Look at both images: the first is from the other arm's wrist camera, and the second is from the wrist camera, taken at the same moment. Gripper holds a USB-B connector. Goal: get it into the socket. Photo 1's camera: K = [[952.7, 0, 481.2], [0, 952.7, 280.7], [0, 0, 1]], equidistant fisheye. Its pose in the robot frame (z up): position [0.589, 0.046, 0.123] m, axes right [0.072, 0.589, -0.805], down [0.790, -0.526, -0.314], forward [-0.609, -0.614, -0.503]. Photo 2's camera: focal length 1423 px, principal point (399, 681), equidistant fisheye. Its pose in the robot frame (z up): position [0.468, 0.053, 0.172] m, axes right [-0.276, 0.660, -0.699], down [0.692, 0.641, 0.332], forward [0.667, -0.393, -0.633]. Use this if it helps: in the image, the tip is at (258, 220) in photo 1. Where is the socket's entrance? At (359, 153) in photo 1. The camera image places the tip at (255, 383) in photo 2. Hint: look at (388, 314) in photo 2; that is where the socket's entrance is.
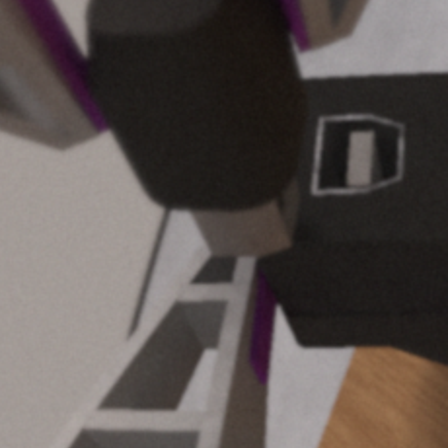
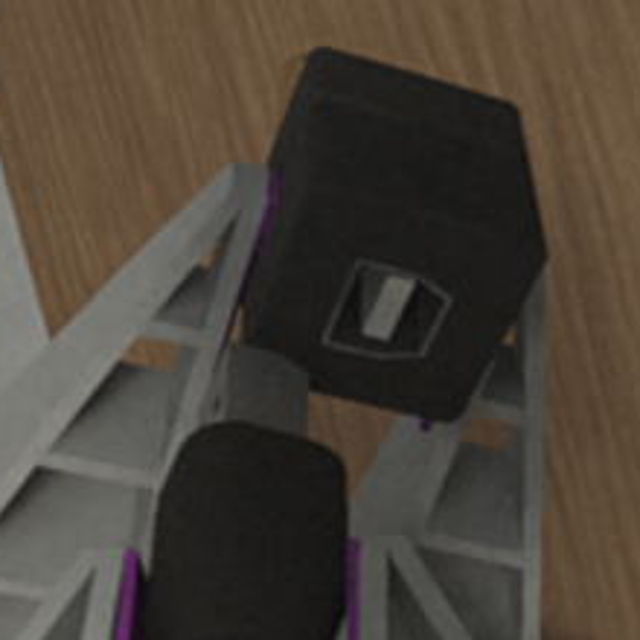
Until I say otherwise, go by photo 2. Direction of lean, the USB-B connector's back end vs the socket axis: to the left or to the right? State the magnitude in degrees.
0°
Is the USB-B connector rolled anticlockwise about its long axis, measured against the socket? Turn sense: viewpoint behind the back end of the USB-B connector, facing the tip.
No
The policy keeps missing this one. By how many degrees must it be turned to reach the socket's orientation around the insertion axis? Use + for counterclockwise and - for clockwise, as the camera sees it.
4°
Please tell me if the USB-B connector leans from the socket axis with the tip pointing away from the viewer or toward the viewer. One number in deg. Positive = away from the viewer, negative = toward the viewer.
0
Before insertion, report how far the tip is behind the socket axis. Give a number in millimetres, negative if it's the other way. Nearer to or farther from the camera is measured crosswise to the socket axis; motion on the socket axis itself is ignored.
5.7
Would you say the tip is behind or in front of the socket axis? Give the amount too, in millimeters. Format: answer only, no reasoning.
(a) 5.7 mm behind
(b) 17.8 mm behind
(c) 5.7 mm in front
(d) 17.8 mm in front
a
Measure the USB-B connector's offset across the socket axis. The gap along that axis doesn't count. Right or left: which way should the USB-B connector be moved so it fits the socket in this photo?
right
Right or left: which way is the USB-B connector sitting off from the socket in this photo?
left
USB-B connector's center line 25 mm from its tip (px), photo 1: (183, 35)
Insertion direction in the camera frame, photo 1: [0.03, 0.48, 0.88]
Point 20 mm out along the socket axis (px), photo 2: (397, 490)
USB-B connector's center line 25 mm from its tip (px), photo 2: (245, 618)
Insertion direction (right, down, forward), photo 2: [-0.04, -0.81, 0.59]
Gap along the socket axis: 2.1 mm
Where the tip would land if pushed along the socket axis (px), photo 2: (256, 367)
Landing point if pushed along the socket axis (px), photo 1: (263, 232)
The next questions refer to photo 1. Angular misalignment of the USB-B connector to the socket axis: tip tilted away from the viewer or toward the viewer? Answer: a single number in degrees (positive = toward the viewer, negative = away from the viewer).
0
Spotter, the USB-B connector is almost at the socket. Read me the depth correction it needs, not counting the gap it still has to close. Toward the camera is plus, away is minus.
-5.5 mm
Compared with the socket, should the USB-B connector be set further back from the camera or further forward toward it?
Further back
